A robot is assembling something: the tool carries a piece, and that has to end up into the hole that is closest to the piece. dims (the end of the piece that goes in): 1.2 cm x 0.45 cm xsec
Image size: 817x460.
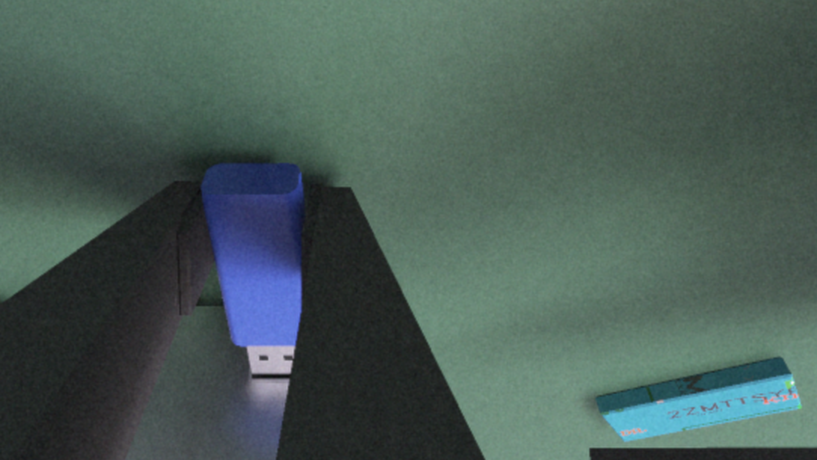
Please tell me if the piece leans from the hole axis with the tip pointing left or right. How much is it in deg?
1° right
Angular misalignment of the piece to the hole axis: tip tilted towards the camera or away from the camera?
towards
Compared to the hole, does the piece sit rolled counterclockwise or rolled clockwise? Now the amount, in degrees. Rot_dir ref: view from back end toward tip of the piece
2° clockwise
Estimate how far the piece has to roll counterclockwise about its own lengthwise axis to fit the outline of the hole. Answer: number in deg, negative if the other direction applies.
2
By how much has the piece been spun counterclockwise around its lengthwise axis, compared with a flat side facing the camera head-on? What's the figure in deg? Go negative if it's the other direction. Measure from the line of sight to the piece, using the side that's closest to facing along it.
-16
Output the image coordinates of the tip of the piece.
[279, 364]
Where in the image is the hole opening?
[280, 367]
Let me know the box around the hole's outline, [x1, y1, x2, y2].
[251, 356, 308, 379]
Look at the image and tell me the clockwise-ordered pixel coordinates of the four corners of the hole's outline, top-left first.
[253, 356], [308, 356], [307, 379], [251, 379]
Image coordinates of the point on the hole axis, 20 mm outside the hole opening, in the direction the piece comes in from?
[274, 324]
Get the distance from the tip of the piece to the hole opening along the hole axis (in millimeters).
1.9
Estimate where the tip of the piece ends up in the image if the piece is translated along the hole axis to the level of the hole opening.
[280, 368]
